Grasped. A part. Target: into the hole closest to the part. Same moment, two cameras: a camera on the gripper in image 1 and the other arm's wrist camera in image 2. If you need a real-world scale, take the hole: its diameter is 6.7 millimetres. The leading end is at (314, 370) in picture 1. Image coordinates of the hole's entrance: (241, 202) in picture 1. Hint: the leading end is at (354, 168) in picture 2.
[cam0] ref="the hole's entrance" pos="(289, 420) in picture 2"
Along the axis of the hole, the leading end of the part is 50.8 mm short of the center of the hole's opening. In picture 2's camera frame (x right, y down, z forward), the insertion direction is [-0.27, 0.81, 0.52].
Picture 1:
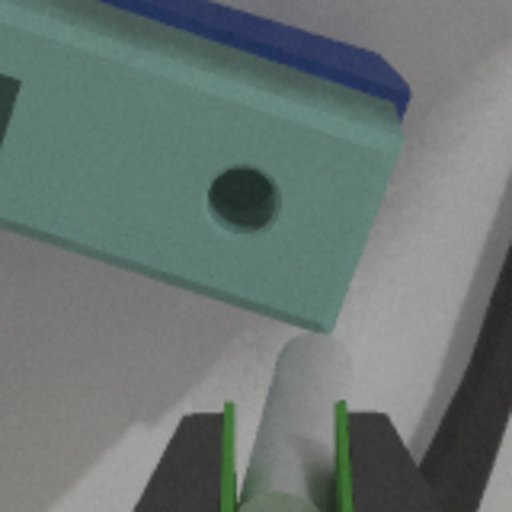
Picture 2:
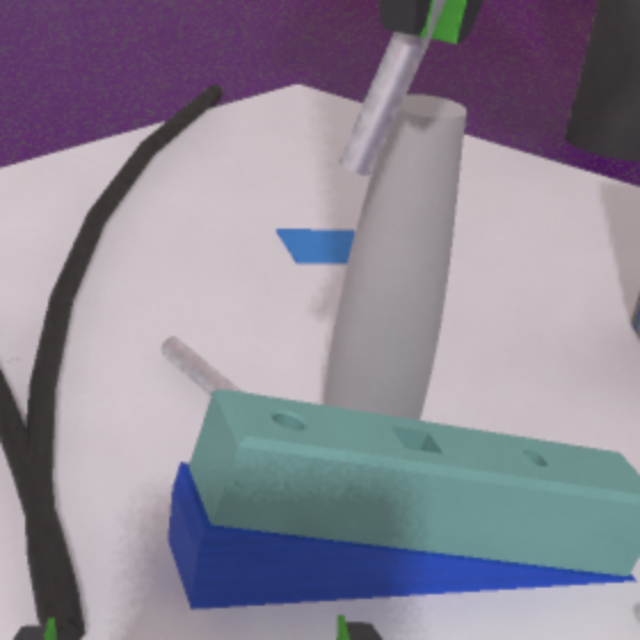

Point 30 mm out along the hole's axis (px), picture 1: (237, 289)
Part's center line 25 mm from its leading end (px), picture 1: (289, 492)
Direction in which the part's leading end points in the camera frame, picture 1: [0.09, -0.27, 0.96]
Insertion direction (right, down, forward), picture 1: [0.01, -0.28, 0.96]
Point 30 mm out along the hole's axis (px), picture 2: (340, 280)
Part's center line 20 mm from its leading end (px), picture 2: (403, 55)
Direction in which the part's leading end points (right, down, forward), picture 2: [-0.35, 0.81, 0.48]
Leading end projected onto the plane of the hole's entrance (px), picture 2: (264, 420)
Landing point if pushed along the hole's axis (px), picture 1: (303, 203)

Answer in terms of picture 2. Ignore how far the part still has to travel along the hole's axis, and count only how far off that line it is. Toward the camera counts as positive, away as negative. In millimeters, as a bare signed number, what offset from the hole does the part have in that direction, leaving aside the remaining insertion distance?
4.1

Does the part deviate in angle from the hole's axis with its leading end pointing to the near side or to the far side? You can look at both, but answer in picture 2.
Near side

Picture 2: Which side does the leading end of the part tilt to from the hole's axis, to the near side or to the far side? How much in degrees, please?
Near side, 3°

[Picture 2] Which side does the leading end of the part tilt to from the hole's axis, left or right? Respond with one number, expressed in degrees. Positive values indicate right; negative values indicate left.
-4
